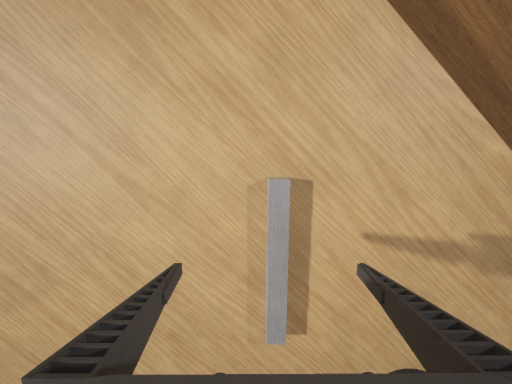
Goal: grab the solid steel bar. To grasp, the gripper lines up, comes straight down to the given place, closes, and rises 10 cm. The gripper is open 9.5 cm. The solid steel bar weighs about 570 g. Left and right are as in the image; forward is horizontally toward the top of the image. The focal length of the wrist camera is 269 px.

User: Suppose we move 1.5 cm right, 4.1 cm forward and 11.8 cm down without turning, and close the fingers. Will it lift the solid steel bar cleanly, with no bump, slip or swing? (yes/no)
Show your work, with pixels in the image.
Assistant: Open fingertips: [228, 170] and [328, 170]
Their height above the table: 0.8 cm
Way in: clear.
Between the pads: nothing. They close 0.4 cm to the side of it.
Answer: no
